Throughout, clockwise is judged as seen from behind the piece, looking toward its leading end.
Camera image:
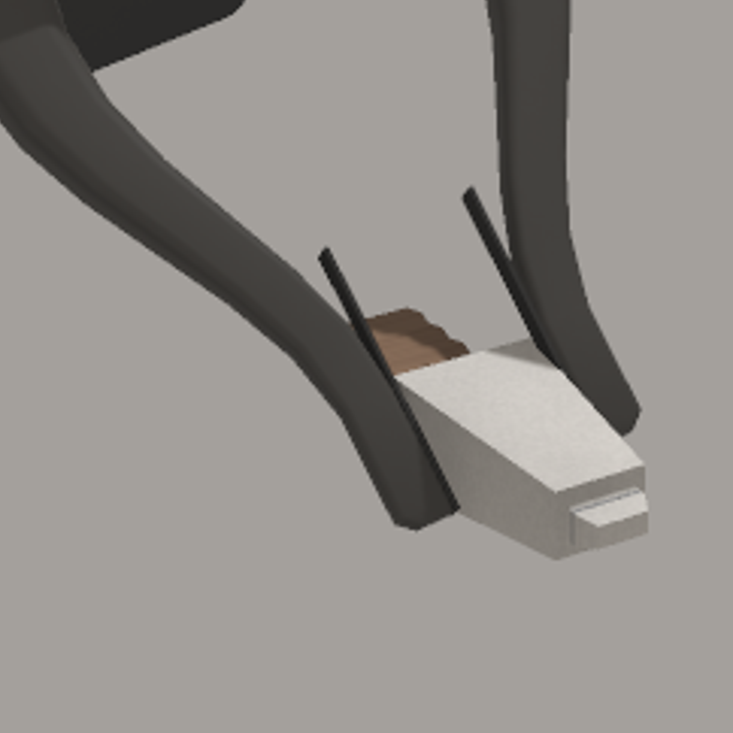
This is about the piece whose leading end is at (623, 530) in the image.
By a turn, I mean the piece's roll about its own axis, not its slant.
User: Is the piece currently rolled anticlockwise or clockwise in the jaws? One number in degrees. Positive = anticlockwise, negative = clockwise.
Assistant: 11
